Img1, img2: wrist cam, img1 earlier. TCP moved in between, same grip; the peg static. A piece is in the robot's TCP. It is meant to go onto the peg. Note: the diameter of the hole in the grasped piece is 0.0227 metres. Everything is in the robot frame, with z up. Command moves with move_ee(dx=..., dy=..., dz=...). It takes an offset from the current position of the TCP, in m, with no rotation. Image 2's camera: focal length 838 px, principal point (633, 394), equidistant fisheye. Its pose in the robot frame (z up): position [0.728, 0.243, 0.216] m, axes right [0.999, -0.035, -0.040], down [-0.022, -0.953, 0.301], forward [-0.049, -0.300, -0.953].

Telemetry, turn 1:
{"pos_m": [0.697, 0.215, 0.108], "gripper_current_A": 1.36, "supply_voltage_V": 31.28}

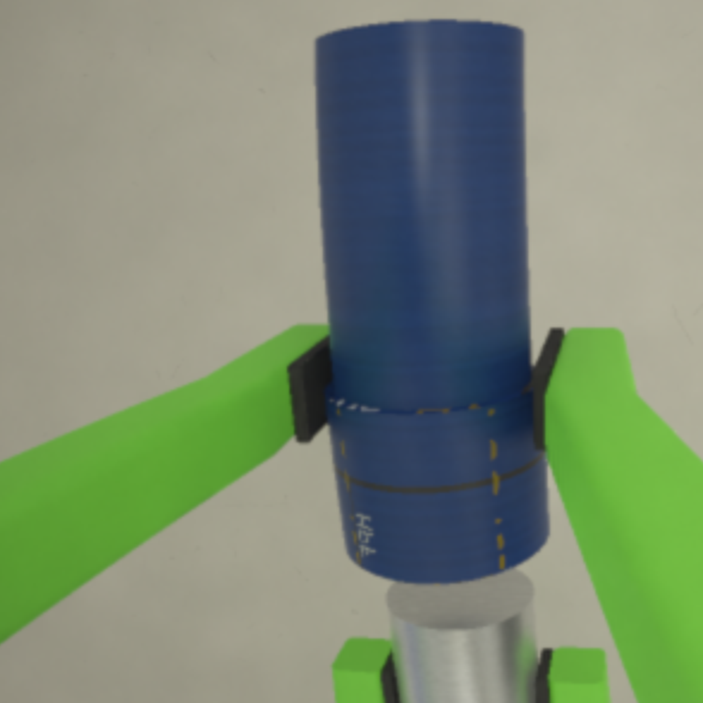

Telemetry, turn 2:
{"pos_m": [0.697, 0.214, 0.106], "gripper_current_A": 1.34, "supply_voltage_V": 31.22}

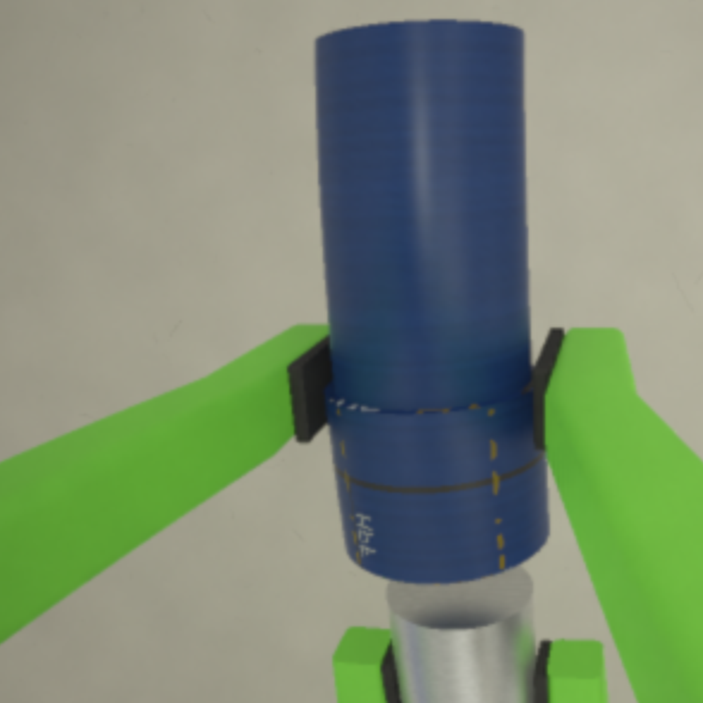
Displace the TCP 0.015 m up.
move_ee(dx=0.000, dy=0.000, dz=0.015)
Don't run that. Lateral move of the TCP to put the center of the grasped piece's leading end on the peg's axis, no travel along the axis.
move_ee(dx=0.000, dy=0.000, dz=-0.004)
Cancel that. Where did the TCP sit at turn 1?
[0.697, 0.215, 0.108]
